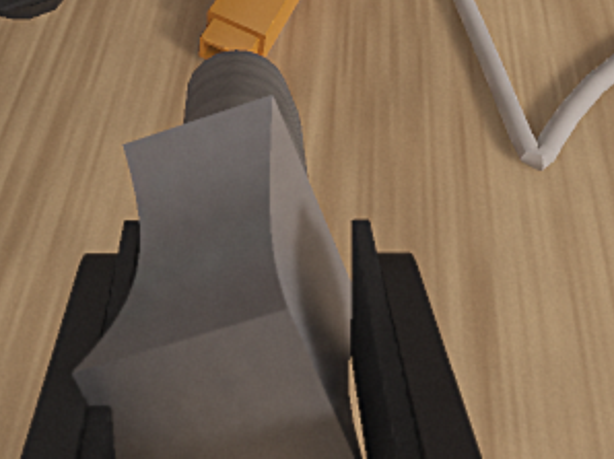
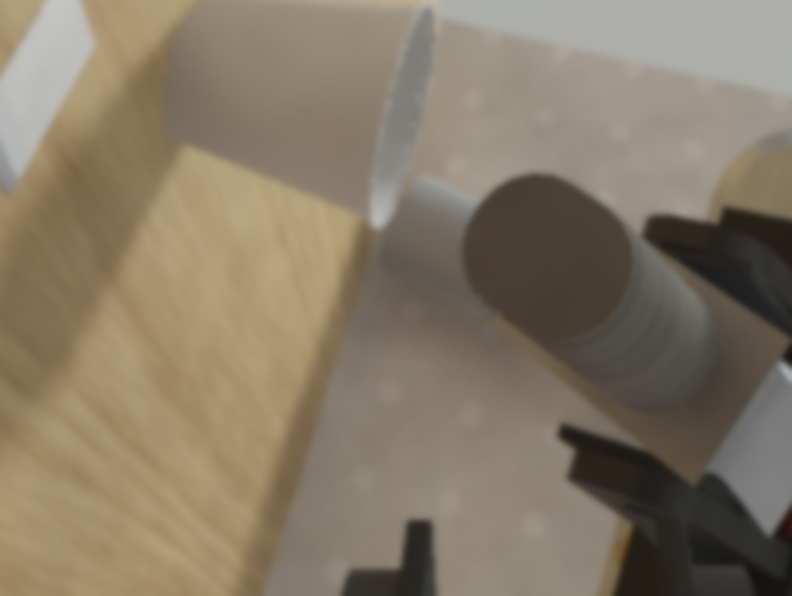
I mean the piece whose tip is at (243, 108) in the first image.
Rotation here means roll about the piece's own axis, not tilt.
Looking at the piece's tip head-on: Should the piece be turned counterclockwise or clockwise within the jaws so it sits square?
Counterclockwise
